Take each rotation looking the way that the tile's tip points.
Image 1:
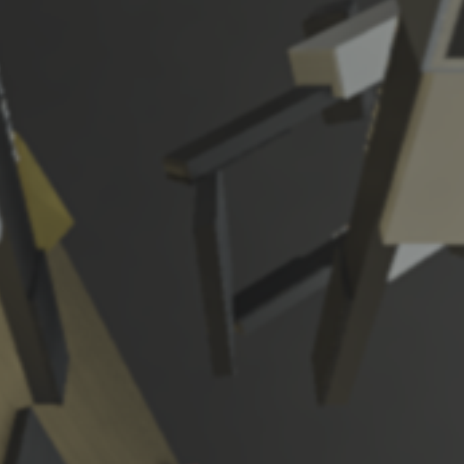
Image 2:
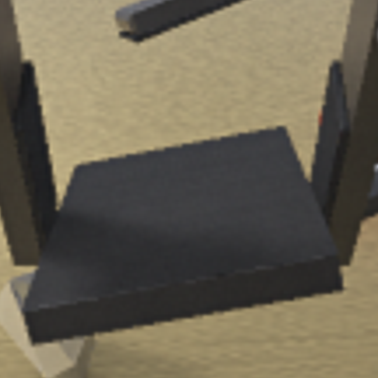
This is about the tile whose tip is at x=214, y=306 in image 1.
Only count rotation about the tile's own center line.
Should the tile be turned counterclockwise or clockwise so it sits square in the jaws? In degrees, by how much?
11.0 degrees clockwise
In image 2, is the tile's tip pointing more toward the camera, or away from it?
away
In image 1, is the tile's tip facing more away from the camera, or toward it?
toward
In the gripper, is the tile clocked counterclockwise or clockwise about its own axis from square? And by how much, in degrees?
11.0 degrees counterclockwise
